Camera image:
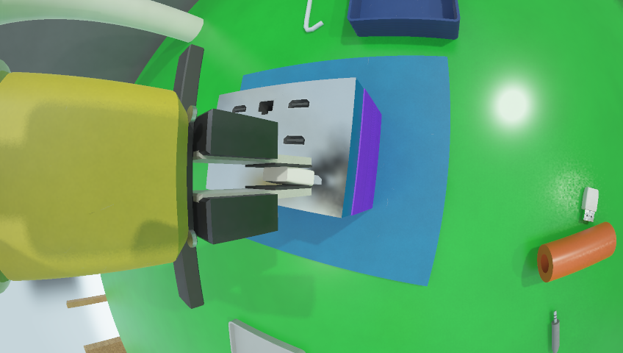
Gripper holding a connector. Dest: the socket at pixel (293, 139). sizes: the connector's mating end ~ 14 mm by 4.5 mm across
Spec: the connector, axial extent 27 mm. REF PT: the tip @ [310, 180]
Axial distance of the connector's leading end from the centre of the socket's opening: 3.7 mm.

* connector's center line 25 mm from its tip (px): [278, 174]
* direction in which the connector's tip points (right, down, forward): [0.57, 0.11, 0.81]
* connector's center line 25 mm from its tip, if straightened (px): [284, 177]
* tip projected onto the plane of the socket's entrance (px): [313, 180]
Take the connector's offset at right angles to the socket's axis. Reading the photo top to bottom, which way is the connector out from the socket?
Toward the bottom
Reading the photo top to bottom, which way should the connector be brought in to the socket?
Toward the top
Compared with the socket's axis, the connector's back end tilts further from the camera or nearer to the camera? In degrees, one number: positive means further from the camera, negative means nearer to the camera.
8
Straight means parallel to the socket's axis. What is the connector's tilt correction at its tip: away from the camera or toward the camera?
The tip needs 8° away from the camera.
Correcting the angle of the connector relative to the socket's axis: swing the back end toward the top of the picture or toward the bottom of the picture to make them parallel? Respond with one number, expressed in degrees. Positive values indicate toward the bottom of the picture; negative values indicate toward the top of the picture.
2
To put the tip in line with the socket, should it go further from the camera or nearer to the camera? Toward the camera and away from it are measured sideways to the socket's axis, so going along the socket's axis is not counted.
further
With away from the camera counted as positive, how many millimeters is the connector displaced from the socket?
-18.6 mm
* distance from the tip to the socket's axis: 26.9 mm
